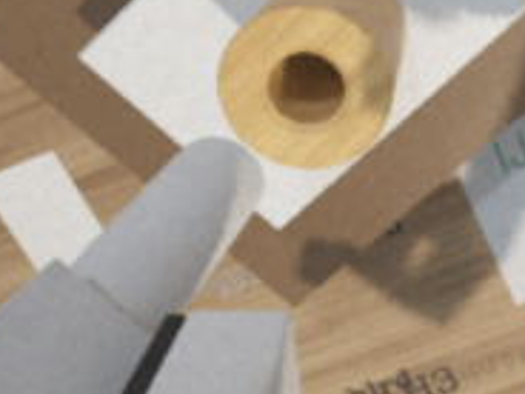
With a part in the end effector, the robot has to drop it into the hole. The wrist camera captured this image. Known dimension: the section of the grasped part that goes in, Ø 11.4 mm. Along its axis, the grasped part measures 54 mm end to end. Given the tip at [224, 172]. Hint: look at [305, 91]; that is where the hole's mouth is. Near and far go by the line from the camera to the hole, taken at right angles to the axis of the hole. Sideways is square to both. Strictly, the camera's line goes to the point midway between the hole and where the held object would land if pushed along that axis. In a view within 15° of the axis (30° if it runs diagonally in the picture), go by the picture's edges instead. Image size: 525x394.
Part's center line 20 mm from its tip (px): [146, 266]
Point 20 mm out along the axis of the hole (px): [278, 141]
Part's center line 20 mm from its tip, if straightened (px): [171, 255]
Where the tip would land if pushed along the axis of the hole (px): [271, 99]
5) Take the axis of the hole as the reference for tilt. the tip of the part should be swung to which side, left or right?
left
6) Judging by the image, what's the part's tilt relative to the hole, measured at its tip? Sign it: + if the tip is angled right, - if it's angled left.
4°
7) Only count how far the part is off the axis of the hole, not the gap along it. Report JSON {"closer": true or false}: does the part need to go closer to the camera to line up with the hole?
{"closer": true}
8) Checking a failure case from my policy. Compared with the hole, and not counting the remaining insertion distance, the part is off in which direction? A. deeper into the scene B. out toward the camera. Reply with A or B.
A
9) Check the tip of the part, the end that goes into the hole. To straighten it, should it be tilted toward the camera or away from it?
Away from it
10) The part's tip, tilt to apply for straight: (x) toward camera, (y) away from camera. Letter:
y
